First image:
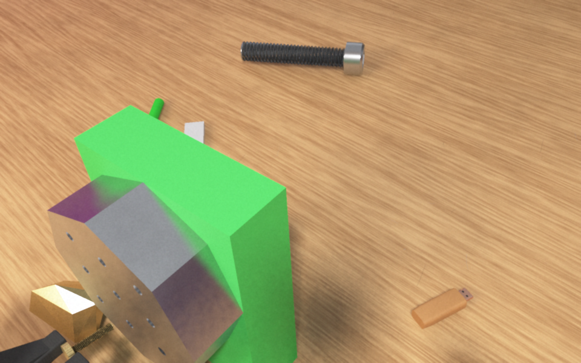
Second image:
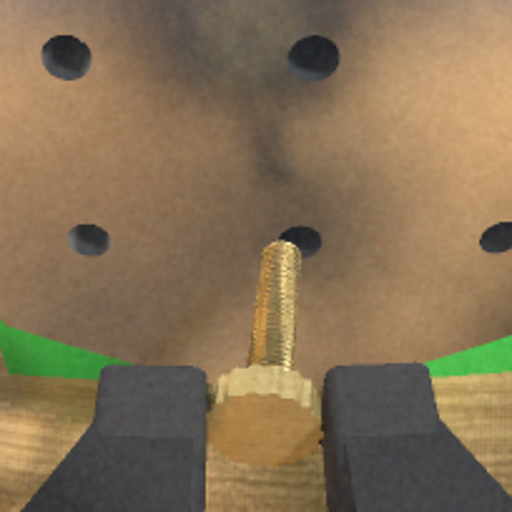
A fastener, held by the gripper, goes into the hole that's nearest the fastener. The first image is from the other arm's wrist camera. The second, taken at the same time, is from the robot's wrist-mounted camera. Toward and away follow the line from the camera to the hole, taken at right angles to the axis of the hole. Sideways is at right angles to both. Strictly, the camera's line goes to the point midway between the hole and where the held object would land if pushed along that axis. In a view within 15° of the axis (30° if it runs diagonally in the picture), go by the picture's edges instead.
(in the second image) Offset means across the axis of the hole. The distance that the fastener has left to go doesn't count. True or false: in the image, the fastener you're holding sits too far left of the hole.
True
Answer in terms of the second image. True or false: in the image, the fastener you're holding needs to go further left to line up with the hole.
False
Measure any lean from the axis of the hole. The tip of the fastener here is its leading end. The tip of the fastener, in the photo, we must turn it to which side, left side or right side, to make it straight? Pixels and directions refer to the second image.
left
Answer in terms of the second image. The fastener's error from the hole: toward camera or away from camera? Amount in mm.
Toward camera, 5 mm.
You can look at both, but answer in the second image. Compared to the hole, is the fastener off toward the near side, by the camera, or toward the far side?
Toward the near side, 5 mm.
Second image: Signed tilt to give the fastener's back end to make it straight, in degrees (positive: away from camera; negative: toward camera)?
+6°
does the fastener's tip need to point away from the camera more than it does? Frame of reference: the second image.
no
